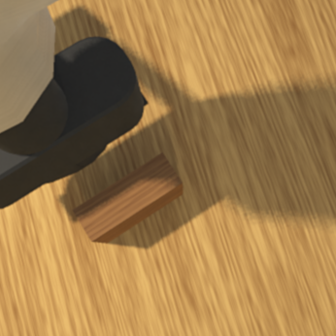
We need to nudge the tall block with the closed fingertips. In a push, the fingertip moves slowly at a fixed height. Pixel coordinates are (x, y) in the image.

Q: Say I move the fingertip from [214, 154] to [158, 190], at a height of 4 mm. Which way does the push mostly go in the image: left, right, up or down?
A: left

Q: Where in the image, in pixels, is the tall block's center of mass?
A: [132, 201]

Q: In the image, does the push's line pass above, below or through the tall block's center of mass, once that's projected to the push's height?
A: Through it

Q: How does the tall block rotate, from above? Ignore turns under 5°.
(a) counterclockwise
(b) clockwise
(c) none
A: c
